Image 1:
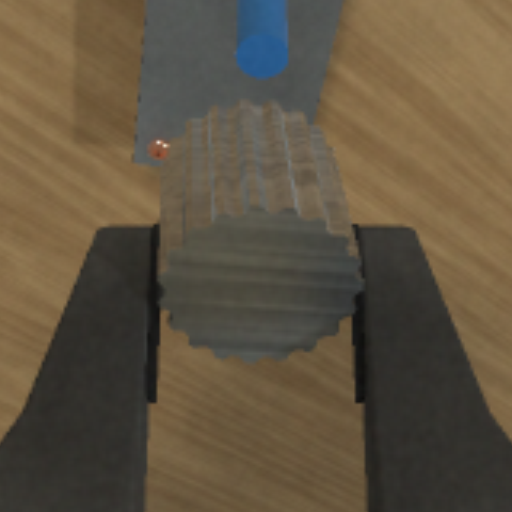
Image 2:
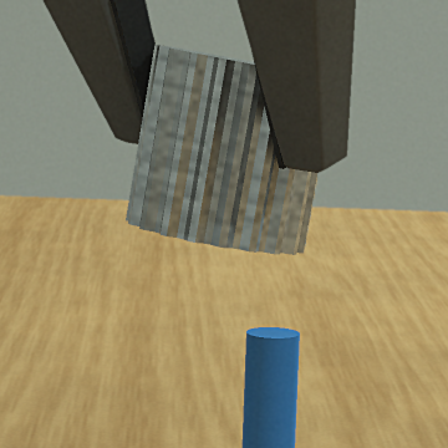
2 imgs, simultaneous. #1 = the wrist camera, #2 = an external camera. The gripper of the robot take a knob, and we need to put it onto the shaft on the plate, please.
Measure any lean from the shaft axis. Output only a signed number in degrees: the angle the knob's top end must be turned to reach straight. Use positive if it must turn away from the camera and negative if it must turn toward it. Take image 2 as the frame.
-3
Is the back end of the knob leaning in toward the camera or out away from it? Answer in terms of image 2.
away
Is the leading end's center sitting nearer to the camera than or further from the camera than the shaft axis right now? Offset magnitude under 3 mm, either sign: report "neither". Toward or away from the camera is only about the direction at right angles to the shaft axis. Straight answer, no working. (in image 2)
Nearer
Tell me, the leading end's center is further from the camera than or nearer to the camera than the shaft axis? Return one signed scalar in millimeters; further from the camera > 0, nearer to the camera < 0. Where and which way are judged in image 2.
-5
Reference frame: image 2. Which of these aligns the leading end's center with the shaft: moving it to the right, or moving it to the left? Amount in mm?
Right, 8 mm
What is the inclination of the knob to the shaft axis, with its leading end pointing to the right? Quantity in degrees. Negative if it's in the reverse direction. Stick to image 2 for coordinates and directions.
-8
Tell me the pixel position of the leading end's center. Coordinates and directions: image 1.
(249, 175)
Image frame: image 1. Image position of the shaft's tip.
(262, 56)
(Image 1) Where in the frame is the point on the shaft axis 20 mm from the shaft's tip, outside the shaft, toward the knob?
(263, 157)
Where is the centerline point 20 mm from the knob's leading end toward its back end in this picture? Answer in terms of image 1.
(259, 279)
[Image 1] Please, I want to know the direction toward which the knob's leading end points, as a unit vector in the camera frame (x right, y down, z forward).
[-0.06, -0.58, 0.81]
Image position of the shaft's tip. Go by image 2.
(273, 332)
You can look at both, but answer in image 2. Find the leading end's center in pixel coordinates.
(215, 235)
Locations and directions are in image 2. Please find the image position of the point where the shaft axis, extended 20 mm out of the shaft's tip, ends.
(279, 176)
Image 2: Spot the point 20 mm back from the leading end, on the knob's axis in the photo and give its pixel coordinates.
(243, 74)
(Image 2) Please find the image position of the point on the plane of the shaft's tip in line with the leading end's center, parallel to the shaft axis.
(212, 339)
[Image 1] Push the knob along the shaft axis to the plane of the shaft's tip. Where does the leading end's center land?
(249, 111)
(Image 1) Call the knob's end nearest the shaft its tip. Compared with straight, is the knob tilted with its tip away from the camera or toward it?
It's tilted with its tip away from the camera.
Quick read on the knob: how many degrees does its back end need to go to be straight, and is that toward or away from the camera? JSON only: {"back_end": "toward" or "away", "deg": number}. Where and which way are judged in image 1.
{"back_end": "away", "deg": 7}
